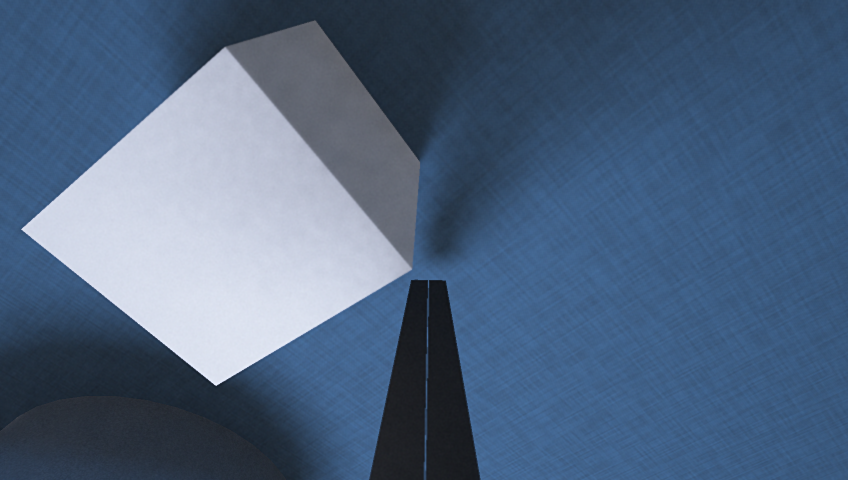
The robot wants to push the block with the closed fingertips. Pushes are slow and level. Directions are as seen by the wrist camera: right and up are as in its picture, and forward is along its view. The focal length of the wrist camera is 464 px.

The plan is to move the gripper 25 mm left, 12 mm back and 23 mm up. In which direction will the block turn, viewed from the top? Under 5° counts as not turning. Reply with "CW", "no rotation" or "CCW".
no rotation
